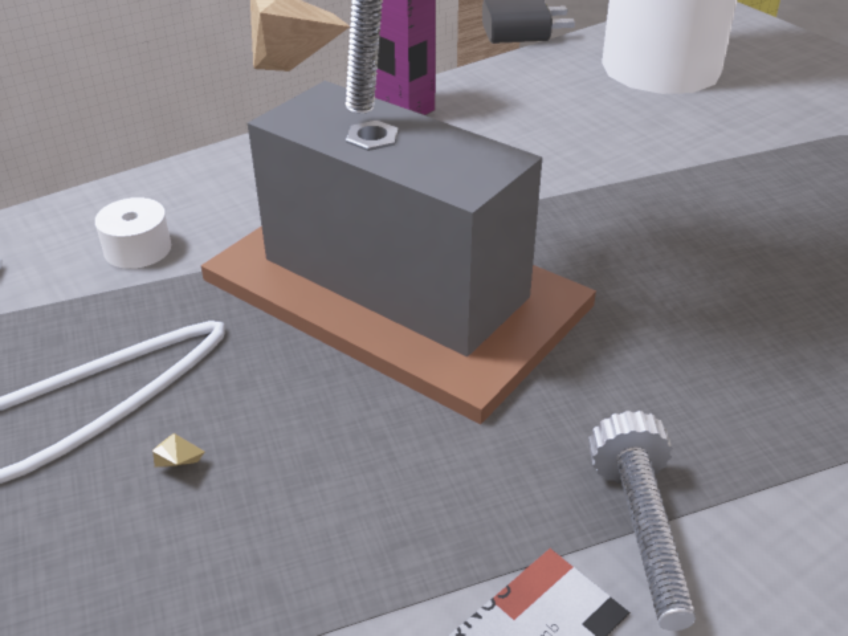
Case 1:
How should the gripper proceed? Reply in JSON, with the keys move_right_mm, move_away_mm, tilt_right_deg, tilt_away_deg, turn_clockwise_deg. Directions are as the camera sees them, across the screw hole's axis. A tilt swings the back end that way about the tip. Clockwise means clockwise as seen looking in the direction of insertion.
{"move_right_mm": 4.7, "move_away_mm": -10.6, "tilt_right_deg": -7, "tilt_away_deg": -2, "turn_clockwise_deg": 0}
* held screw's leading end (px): (359, 107)
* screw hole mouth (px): (372, 133)
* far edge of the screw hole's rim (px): (371, 125)
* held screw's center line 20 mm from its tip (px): (363, 61)
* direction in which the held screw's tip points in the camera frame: [-0.11, 0.79, 0.60]
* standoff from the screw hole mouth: 6.1 mm
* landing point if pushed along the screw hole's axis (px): (360, 121)
